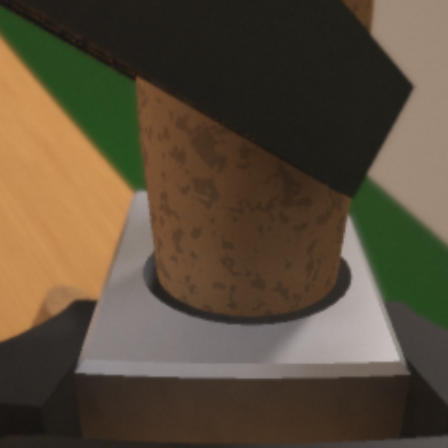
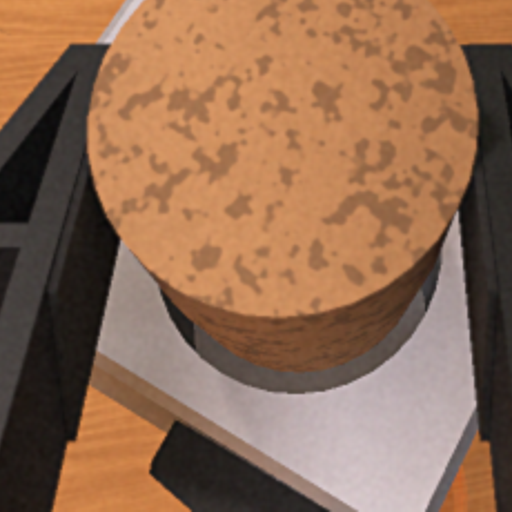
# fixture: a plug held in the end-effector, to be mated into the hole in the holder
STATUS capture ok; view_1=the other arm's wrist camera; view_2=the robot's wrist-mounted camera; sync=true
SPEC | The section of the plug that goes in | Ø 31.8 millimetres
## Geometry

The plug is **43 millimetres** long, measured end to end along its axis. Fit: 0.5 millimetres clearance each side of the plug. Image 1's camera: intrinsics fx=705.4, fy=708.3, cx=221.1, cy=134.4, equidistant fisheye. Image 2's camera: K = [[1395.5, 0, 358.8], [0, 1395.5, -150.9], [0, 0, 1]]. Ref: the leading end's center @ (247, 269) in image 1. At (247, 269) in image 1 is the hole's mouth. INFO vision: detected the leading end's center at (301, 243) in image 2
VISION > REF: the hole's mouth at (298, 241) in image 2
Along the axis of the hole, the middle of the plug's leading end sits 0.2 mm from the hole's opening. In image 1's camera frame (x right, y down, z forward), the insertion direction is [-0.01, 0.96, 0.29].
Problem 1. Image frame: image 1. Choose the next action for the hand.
It's lined up and straight, so slide it straight in.
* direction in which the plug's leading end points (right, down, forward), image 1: [-0.01, 0.96, 0.29]
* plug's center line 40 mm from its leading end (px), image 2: (284, 129)
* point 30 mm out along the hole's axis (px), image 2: (286, 161)
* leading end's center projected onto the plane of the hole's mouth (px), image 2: (301, 243)
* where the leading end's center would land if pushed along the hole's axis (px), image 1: (247, 270)
